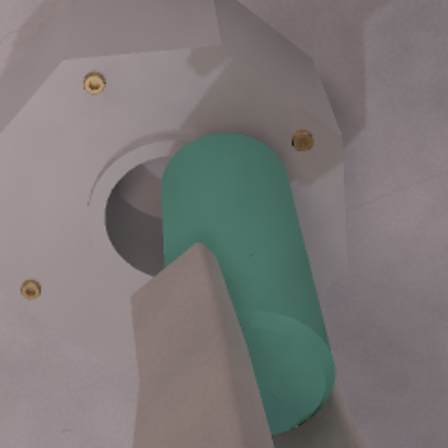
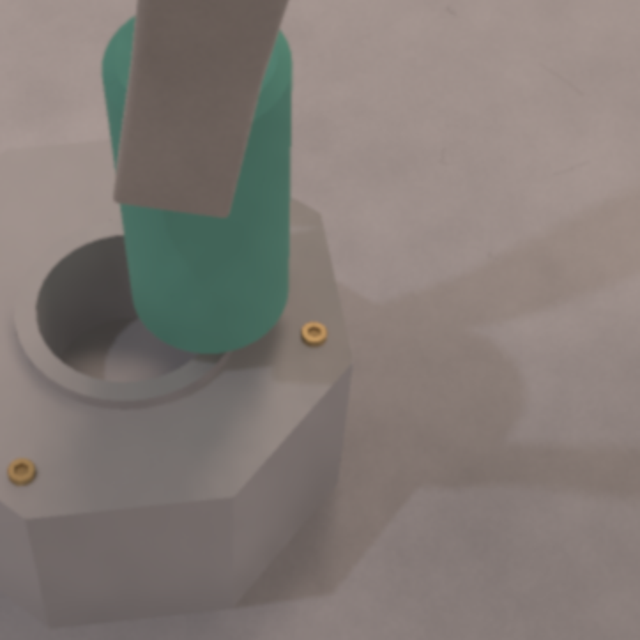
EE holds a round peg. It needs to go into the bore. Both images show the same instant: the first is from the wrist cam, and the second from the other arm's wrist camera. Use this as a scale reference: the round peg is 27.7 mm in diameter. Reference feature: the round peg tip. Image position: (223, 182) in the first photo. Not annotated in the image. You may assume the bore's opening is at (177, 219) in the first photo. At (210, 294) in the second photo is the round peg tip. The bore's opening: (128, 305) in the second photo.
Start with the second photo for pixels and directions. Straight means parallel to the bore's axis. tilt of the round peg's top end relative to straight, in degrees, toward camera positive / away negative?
+2°
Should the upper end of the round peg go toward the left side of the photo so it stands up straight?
No
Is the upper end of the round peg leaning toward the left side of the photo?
Yes
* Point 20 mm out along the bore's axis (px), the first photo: (180, 271)
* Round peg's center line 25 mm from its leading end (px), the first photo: (234, 253)
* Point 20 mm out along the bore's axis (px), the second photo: (121, 233)
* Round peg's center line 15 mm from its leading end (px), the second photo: (207, 243)
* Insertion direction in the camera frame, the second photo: [0.02, 0.60, 0.80]
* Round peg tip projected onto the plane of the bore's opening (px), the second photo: (210, 301)
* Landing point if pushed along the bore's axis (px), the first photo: (223, 178)
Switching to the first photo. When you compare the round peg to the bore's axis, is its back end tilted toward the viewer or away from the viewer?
Away
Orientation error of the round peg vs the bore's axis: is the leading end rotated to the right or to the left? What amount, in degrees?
0 degrees
